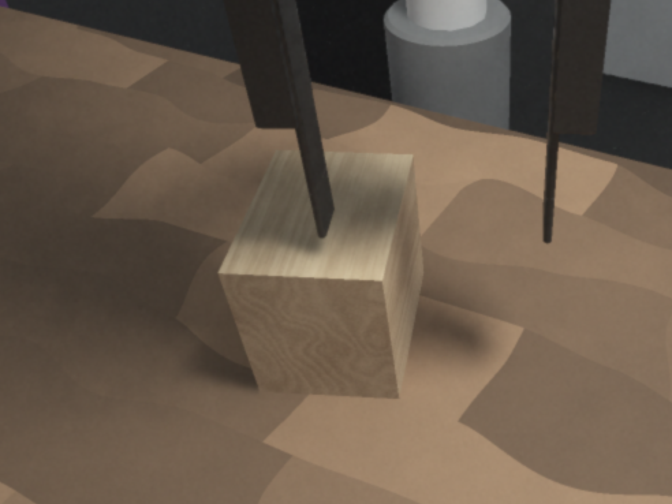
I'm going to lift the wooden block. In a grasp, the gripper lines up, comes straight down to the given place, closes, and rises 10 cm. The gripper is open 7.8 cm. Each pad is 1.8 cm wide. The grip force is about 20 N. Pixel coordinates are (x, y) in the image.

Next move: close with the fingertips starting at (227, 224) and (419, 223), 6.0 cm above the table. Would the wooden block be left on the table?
No.
